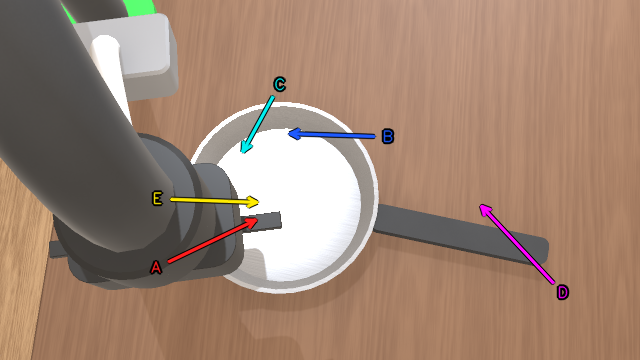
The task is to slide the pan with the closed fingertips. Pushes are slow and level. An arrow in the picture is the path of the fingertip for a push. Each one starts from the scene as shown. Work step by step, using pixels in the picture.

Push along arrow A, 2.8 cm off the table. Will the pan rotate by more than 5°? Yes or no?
Center of mass: [295, 204]
Path: [169, 261] to [255, 220]
Looking along the push, its line passes 0.1 cm right of the center of mass.
That leaves almost no lever to turn it.
Answer: No

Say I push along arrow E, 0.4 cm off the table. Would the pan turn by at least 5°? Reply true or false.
Center of mass: [295, 204]
Path: [171, 199] to [256, 202]
Looking along the push, its line passes 0.2 cm left of the center of mass.
That leaves almost no lever to turn it.
Answer: false
